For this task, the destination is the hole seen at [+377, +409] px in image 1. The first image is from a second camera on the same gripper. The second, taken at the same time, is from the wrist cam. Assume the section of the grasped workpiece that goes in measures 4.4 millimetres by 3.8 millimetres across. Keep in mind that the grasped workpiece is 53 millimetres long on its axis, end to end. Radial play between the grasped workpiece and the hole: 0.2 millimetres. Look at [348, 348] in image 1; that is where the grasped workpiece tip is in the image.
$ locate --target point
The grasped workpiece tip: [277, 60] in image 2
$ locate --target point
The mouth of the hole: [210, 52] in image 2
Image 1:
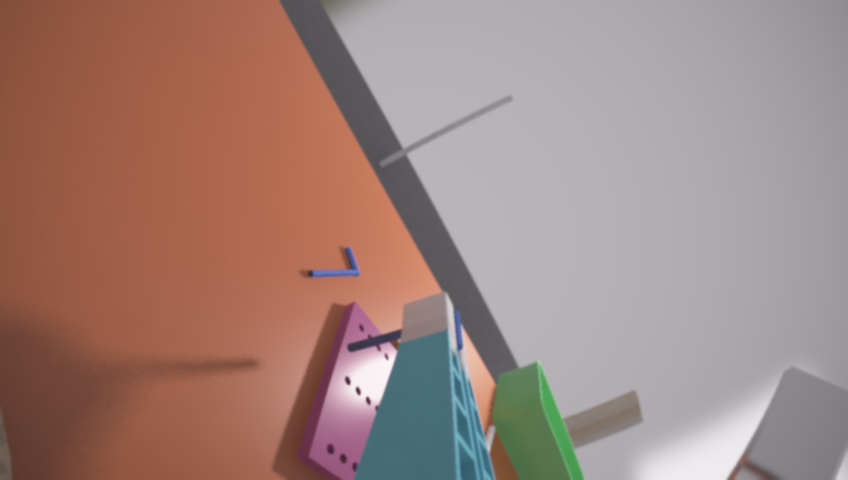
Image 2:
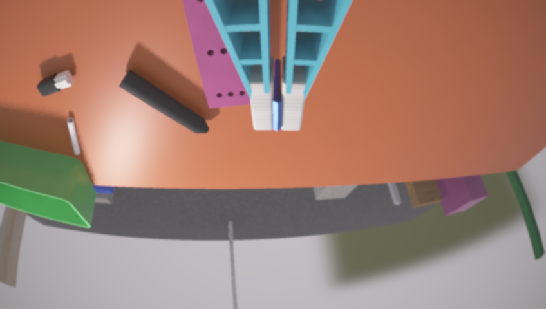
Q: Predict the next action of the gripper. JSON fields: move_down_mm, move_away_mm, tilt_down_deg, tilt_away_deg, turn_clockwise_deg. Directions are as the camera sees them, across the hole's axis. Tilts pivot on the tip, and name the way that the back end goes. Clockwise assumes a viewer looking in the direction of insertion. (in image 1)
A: {"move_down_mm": 33.1, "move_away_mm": 27.4, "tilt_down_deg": -3, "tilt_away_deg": -7, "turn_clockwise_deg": 1}
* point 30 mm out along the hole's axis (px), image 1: [428, 395]
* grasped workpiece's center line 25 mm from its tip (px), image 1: [398, 334]
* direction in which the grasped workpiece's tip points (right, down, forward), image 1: [-0.93, 0.33, 0.18]
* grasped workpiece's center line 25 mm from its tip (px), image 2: [277, 87]
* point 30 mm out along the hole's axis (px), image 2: [205, 80]
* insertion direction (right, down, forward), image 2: [-0.10, -0.84, 0.54]
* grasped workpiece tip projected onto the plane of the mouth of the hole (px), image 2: [275, 50]
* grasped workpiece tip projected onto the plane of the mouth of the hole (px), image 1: [328, 355]
